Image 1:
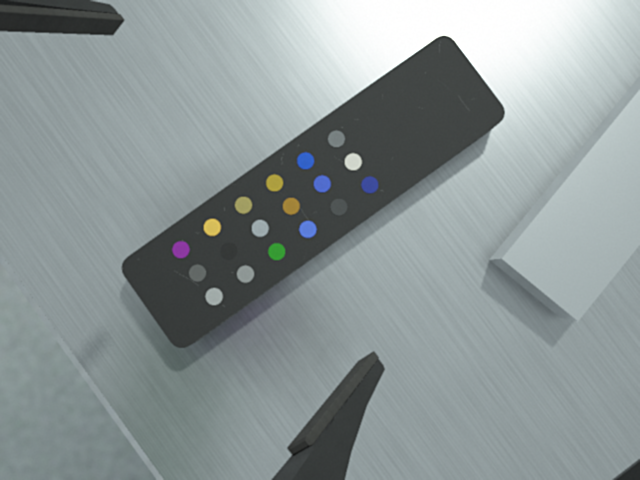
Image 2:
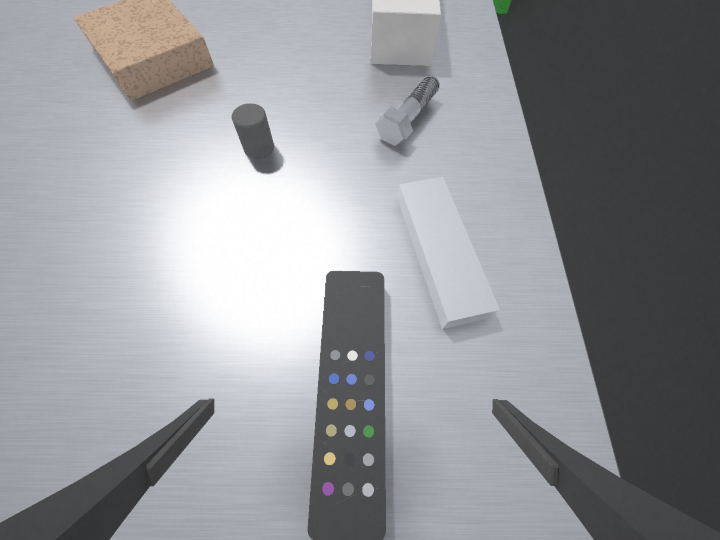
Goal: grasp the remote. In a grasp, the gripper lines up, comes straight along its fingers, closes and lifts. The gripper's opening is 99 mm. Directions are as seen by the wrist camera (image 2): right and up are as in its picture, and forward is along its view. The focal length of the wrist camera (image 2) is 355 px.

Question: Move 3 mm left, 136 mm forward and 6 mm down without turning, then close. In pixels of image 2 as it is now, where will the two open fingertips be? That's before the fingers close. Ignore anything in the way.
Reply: [286, 343] and [419, 344]

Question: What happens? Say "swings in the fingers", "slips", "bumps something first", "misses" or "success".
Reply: success

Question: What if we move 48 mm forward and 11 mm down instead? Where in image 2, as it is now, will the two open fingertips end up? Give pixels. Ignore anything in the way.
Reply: [254, 391] and [456, 391]

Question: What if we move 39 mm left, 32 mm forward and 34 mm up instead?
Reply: [157, 302] and [379, 303]

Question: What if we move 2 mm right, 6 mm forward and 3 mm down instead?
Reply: [228, 406] and [492, 406]

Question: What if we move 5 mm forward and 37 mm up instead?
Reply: [220, 298] and [486, 300]
